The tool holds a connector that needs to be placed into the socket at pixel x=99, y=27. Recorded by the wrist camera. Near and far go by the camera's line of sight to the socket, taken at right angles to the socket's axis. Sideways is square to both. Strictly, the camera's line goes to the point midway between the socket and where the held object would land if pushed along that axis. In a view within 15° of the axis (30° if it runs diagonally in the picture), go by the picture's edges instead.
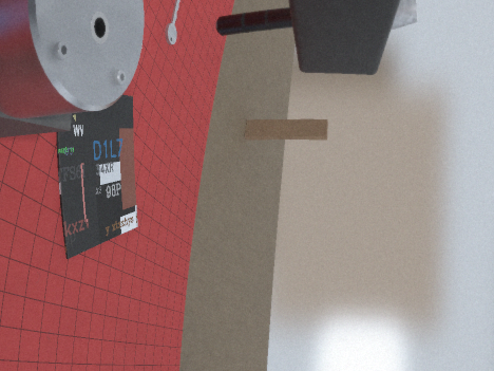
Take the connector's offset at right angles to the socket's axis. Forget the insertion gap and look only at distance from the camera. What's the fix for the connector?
Move it toward the camera.
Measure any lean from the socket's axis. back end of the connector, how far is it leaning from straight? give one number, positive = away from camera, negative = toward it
-7.2°
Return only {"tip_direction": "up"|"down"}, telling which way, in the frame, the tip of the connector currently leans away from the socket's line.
{"tip_direction": "down"}
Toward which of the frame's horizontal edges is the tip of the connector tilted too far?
Toward the bottom edge
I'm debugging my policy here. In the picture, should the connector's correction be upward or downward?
Upward
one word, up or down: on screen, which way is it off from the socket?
down
